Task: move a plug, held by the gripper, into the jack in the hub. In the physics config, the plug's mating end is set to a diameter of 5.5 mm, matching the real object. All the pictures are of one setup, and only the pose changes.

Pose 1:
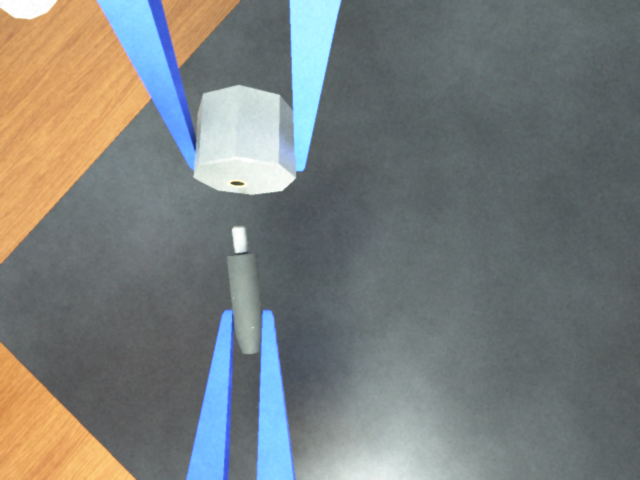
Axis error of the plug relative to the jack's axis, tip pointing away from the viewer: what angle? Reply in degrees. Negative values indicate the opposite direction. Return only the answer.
-13
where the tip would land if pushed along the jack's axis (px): (240, 183)

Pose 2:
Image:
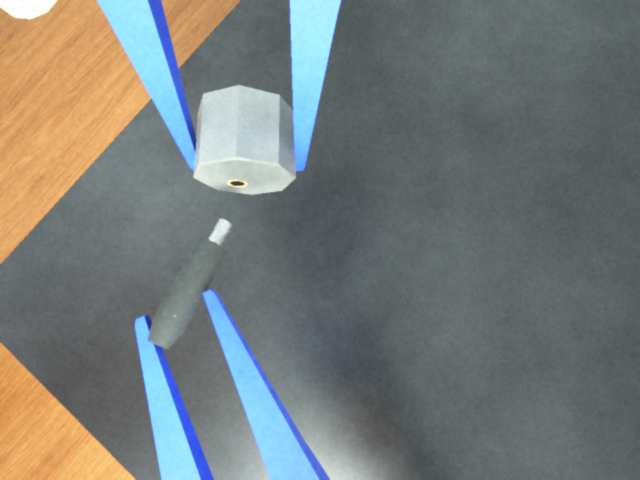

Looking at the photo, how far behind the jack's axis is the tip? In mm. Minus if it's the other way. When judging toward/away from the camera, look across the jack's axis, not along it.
-3.6

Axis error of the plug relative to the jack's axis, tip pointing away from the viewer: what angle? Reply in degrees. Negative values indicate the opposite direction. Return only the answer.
4
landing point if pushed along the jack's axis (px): (228, 179)

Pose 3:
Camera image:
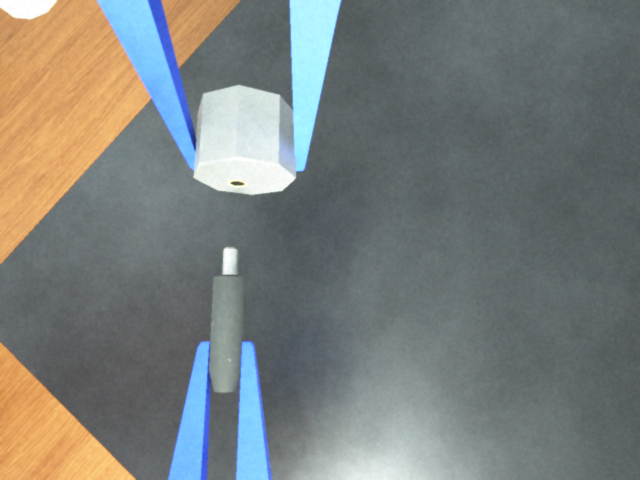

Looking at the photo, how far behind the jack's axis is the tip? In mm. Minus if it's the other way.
-6.7

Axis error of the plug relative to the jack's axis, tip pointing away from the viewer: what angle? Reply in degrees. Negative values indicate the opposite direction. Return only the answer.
0
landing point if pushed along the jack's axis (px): (234, 177)

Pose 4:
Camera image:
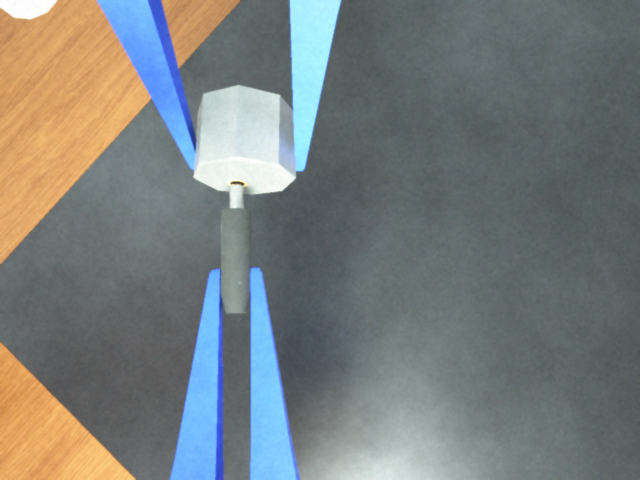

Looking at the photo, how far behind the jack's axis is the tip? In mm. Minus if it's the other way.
-1.6

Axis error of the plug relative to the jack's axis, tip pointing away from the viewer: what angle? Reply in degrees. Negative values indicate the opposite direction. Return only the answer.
1
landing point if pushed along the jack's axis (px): (236, 182)

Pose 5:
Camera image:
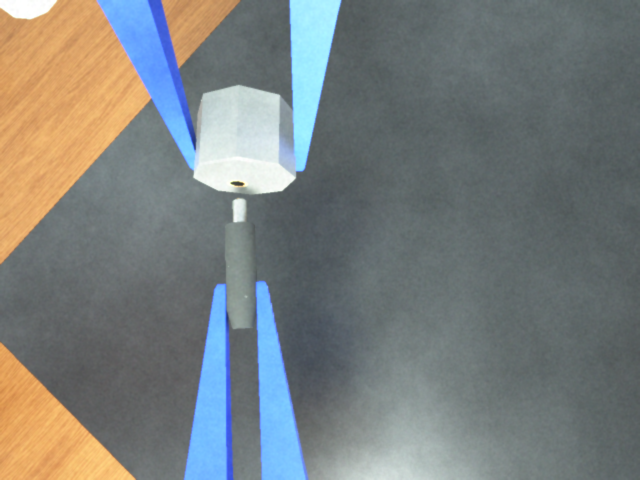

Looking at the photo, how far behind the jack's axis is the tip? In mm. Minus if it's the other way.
-0.4

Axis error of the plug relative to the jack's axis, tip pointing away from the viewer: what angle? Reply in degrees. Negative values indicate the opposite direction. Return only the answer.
4
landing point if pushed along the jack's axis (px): (240, 183)

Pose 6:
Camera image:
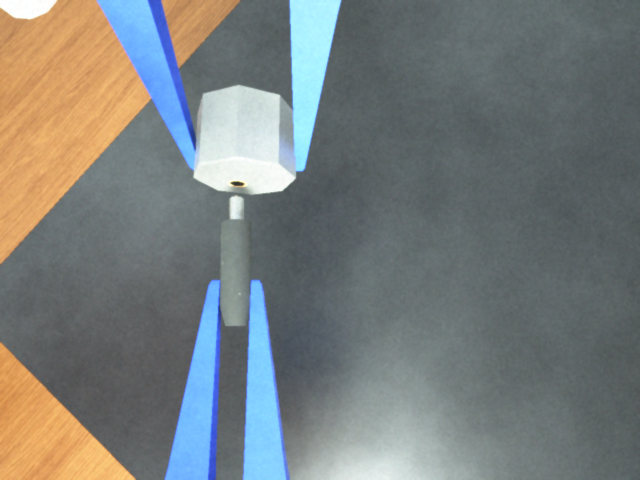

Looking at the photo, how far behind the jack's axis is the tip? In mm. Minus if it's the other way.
-0.2

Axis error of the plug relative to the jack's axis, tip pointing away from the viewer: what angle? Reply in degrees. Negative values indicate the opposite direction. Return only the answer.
5
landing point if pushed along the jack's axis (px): (237, 183)
